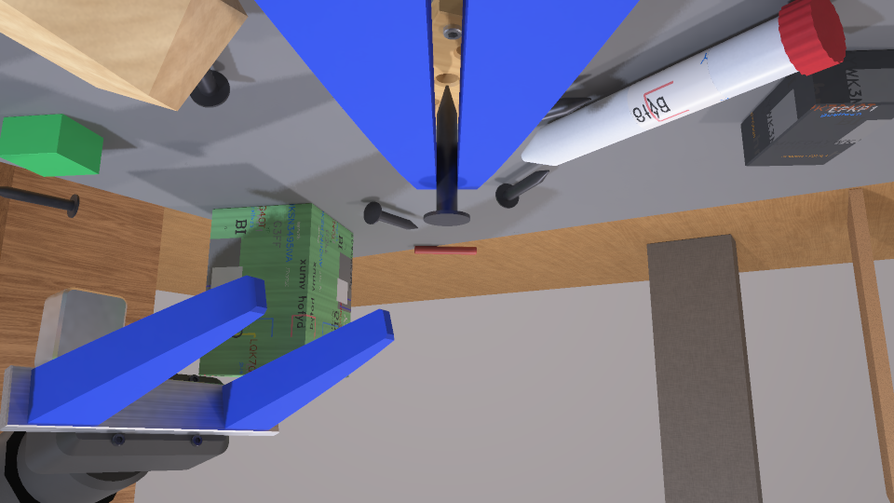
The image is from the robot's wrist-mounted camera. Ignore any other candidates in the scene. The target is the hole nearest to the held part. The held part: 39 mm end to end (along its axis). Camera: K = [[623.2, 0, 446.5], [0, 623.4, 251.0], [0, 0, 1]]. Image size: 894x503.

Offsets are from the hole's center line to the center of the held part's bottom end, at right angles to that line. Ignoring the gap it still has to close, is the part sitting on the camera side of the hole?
Yes
